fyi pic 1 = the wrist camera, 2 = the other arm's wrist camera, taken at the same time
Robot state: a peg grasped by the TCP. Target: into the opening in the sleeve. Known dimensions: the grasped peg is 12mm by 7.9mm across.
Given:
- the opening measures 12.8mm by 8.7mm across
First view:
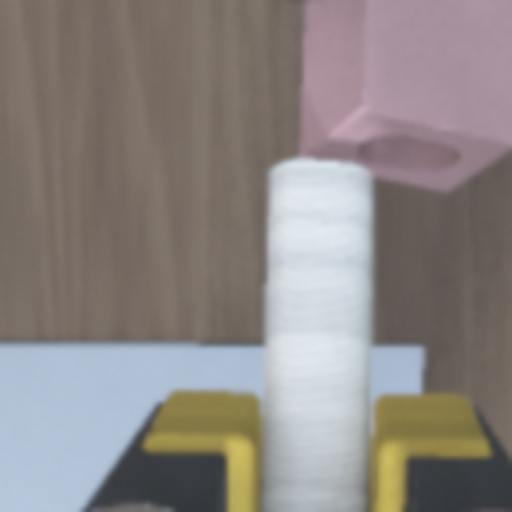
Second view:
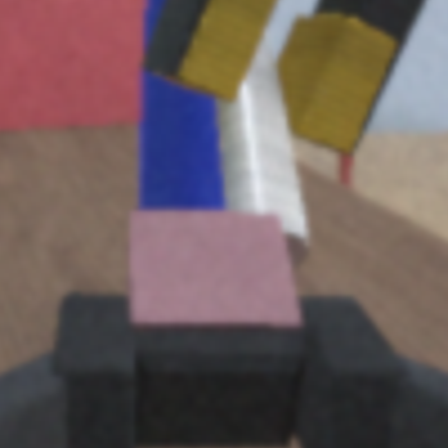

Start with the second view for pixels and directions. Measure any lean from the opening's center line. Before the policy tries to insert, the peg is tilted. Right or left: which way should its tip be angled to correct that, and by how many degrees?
Right, 1.7 degrees
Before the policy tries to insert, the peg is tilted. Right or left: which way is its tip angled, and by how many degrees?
Left, 1.7 degrees
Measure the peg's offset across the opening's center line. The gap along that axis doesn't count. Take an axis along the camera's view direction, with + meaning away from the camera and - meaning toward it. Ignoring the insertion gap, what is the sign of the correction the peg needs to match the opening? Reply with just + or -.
-
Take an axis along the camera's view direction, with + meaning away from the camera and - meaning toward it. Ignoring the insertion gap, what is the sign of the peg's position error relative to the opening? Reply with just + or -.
+
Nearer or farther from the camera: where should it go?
nearer
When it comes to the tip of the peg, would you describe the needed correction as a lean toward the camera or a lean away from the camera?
Toward
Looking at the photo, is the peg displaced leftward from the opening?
No
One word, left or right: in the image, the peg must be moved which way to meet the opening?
left
